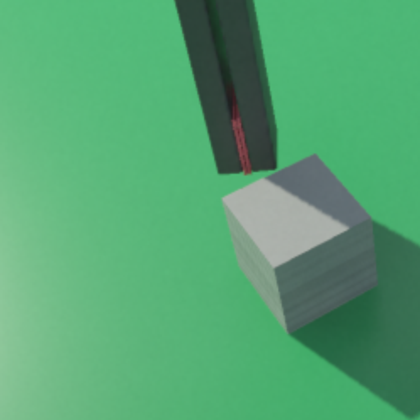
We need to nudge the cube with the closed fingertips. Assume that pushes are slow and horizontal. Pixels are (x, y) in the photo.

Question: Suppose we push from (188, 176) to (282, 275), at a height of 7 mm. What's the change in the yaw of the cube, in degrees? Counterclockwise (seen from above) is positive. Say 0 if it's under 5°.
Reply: 52
